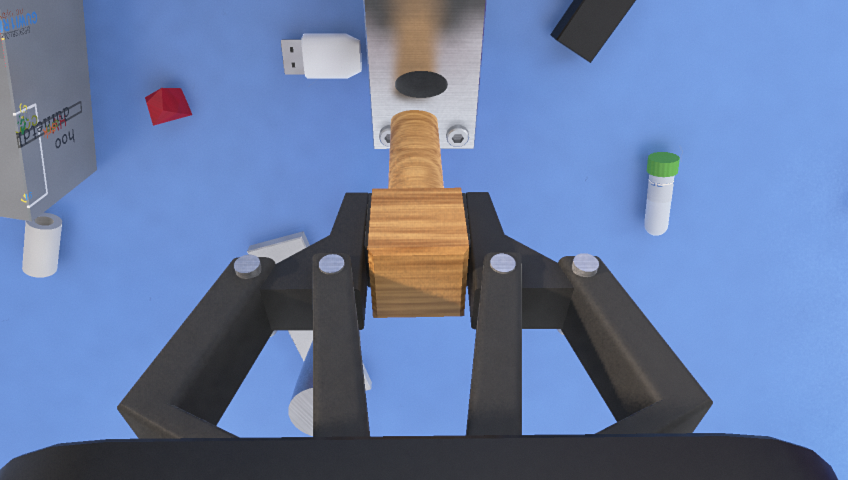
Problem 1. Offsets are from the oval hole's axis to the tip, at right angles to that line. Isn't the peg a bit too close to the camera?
No

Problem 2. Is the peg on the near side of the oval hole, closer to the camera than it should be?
No

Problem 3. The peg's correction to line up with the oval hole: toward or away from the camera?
Toward

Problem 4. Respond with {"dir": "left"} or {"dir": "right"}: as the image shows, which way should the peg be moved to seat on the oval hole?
{"dir": "right"}

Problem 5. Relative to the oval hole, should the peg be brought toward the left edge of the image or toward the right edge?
It should be brought toward the right edge.

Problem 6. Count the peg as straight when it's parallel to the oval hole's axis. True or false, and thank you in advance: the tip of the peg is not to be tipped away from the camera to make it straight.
True
